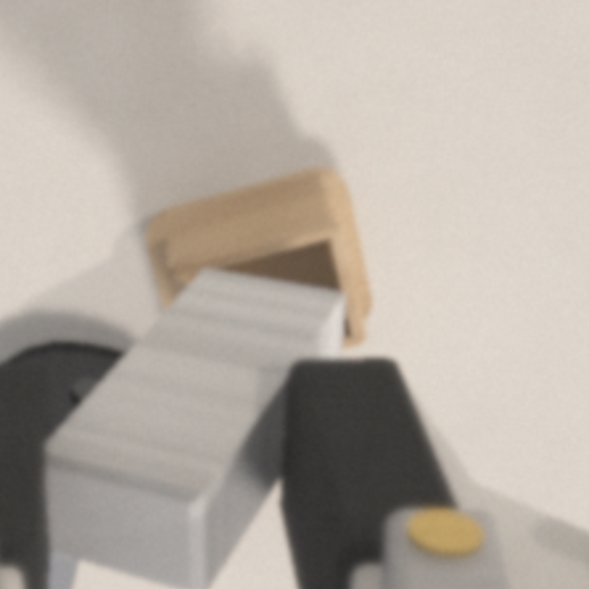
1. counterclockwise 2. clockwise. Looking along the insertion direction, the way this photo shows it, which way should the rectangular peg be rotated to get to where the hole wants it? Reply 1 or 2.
1
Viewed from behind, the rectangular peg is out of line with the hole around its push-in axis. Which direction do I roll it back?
Counterclockwise
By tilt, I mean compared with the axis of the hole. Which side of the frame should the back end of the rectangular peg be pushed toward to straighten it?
Right
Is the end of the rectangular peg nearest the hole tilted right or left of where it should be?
right
